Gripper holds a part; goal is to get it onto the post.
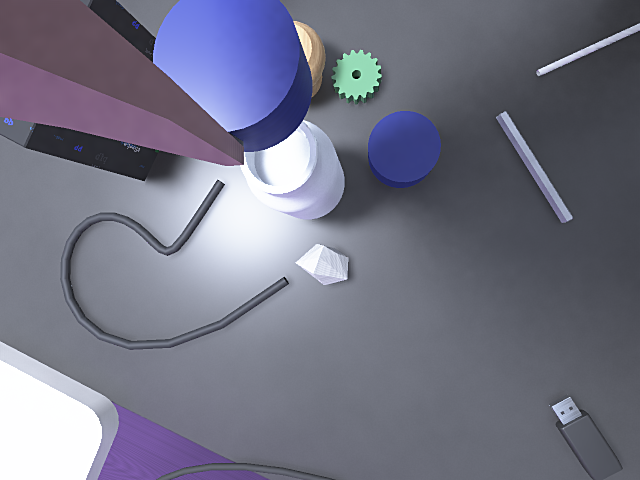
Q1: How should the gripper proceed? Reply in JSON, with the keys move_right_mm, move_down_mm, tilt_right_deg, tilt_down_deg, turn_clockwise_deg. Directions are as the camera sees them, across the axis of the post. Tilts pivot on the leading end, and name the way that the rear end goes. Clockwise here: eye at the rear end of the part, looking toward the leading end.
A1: {"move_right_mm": -1.8, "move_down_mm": 10.3, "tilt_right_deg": 0, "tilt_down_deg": 0, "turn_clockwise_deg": 0}
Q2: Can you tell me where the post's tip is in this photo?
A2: (277, 152)
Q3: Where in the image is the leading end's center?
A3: (250, 89)
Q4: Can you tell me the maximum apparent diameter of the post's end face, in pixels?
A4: 78 px
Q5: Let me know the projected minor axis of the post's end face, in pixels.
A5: 75 px
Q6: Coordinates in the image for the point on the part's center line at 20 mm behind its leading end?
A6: (228, 61)
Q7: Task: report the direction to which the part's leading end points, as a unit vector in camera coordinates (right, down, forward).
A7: [0.13, 0.01, 0.99]
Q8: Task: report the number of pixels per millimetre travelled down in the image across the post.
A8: 2.3
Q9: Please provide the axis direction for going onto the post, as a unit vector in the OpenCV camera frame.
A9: [0.13, 0.01, 0.99]
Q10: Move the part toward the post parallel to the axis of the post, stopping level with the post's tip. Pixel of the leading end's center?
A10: (281, 129)
